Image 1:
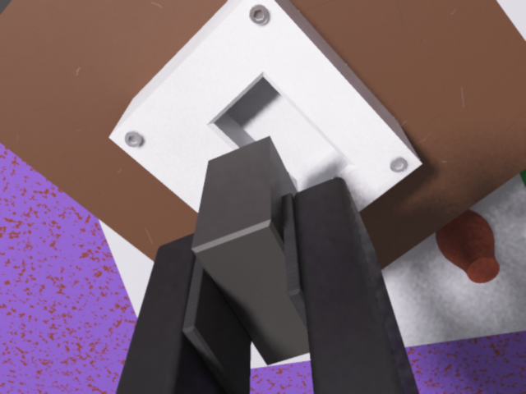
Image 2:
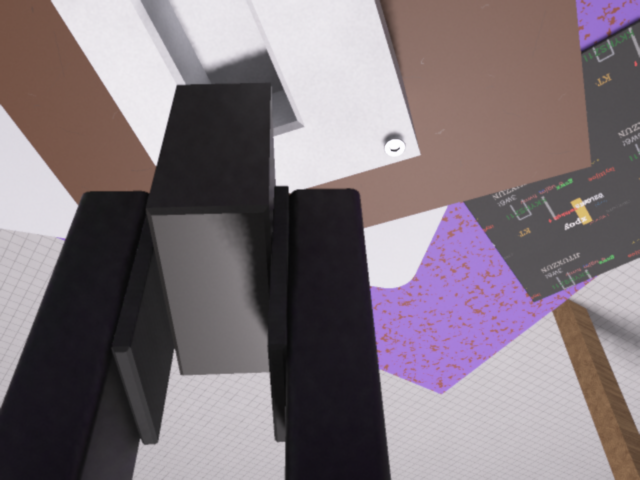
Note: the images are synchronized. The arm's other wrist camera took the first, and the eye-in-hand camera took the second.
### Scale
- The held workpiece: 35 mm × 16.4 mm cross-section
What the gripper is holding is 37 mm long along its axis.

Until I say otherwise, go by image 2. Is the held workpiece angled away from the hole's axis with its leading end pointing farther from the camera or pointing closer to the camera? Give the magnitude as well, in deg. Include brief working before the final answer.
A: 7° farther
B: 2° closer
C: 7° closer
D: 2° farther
Leading end at [232, 165]
30 mm back along its center line: [222, 270]
If it were straight, that would be at [218, 276]
The difference has a component of 5.8 px closer to the camera
At about 4.44 px/mm, that's 5.8 / 4.44 = 1.3 mm
Its back end leans asin(1.3 / 30) = 2° that way, so its leading end points farther from the camera
=> D
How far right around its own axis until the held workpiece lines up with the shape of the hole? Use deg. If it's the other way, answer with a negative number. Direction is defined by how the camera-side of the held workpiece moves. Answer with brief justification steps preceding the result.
Across its leading end, its midline runs from [193, 166] to [271, 164]
Matched to the hole, that would run from [196, 176] to [268, 153]
So it's rolled about 19° right
=> -19
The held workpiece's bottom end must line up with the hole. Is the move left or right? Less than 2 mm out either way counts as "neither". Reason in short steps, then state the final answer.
Leading end at [232, 165], hole at [223, 67]
Gap along the axis ≈ 35.6 mm
Pushed straight in, it lands at [243, 74]
Its miss has a component of 20.7 px right
Scale that way ≈ 4.4 px/mm
Offset = 20.7 / 4.4 = 4.7 mm
=> Left
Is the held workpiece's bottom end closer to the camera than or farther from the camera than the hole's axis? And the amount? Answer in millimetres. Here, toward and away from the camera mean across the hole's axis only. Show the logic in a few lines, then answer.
Image 2: leading end at [232, 165], hole at [223, 67]
Image 1: leading end at [268, 202], hole at [282, 146]
Let g be the gap along the axis, d the offset away from image 2's camera, and s the offset to the right in image 2
s ≈ 4.7 mm
In image 2 it looks 17.6 mm out along the axis: 0.48 g + 0.88 d - 0.03 s = 17.6
In image 1 it looks 14.1 mm out along the axis: 0.4 g - 0.91 d + 0.11 s = 14.1
Solving: g = 35.6 mm, d = 0.7 mm
=> Farther, 0.7 mm
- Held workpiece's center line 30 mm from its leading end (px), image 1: [268, 278]
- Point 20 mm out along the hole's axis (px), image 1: [284, 174]
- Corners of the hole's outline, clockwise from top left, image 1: [212, 125], [263, 77], [349, 166], [300, 206]
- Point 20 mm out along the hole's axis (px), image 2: [215, 113]
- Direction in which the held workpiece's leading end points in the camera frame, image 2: [-0.05, -0.64, 0.77]
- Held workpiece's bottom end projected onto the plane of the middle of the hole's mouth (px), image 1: [267, 146]
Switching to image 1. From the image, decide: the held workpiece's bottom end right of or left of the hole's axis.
Left
